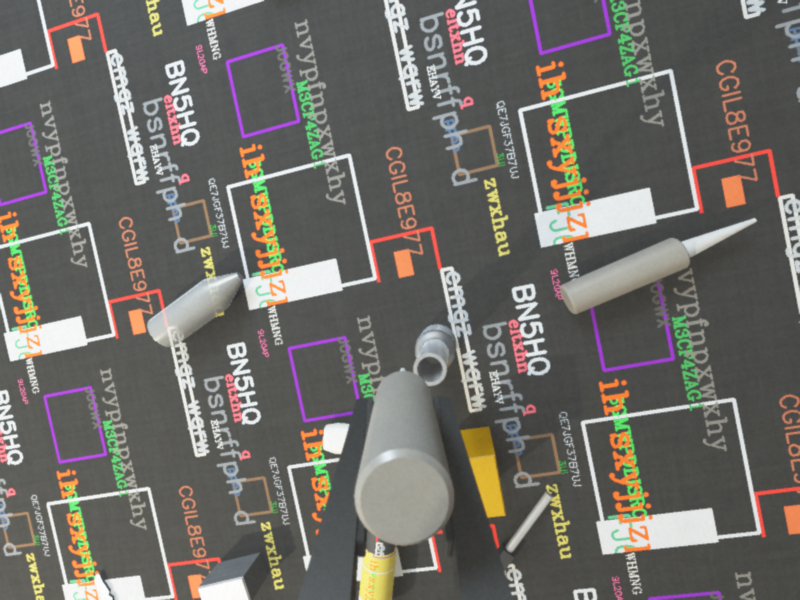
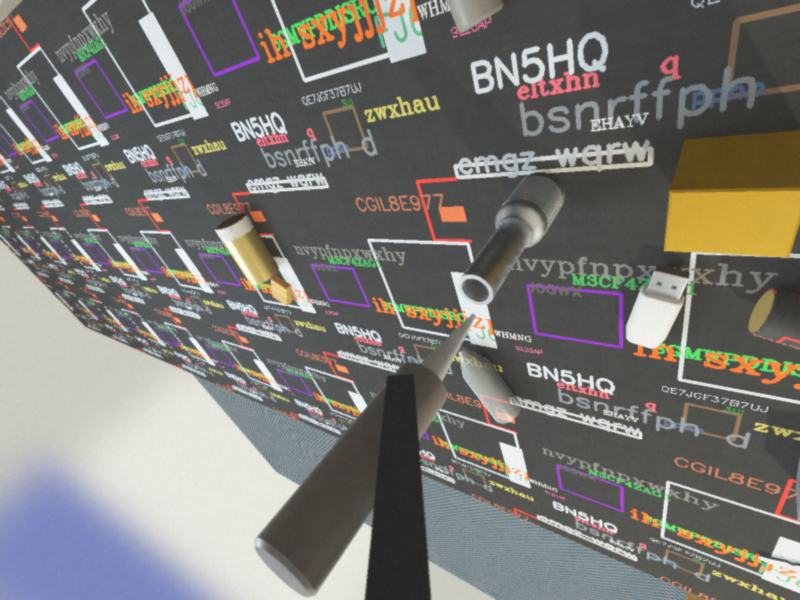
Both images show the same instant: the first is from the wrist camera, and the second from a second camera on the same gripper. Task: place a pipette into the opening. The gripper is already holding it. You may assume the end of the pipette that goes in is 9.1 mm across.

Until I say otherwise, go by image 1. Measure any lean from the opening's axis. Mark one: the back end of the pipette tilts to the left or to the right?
right

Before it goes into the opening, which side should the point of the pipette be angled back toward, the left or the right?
It should be angled back toward the right.

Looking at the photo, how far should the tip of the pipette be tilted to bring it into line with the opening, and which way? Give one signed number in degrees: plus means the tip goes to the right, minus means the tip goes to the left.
8°

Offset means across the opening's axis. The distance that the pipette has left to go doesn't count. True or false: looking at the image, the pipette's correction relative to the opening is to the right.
True
